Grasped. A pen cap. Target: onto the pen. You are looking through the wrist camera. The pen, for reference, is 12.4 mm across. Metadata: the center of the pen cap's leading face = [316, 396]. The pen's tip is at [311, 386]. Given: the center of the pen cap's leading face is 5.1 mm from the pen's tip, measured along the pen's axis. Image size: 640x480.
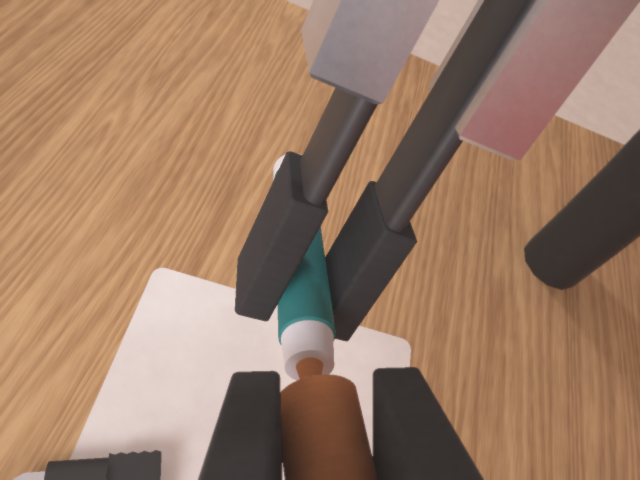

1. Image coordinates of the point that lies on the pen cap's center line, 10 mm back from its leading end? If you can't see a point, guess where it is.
[324, 443]

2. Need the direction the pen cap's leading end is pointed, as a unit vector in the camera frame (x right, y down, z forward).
[-0.16, -0.69, 0.71]

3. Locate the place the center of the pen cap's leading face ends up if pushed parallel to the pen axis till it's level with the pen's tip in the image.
[314, 375]

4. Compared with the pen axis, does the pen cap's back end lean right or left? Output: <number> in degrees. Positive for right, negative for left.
4

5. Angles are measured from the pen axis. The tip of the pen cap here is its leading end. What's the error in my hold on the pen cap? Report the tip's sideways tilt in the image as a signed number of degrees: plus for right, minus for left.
-4°

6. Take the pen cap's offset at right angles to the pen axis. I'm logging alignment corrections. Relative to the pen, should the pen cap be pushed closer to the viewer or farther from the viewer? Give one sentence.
It should be pushed farther from the viewer.

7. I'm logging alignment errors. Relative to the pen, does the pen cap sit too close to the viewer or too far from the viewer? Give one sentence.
It sits too close to the viewer.

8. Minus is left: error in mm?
0.9 mm

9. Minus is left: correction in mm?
-0.9 mm

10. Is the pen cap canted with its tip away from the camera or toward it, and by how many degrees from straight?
Tip toward the camera, 6°

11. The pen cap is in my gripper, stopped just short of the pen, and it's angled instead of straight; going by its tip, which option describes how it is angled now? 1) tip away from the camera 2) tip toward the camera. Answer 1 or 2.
2

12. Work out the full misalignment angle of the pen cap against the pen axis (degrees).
8
